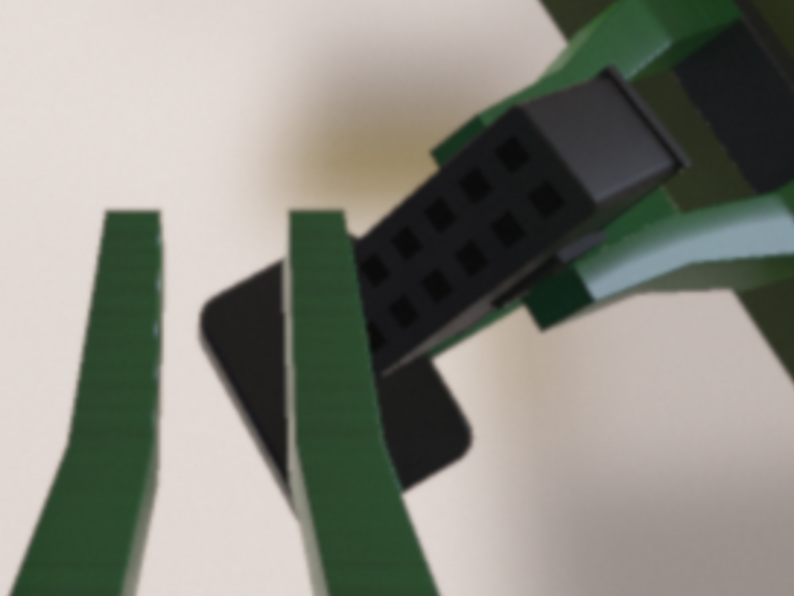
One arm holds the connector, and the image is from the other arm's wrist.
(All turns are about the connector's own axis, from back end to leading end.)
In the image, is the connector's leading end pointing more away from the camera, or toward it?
toward
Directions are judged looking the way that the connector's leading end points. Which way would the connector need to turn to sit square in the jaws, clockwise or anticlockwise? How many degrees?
4° anticlockwise
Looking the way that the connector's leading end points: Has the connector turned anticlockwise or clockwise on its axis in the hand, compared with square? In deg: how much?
4° clockwise
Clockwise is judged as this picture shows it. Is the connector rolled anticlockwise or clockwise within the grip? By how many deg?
4° anticlockwise
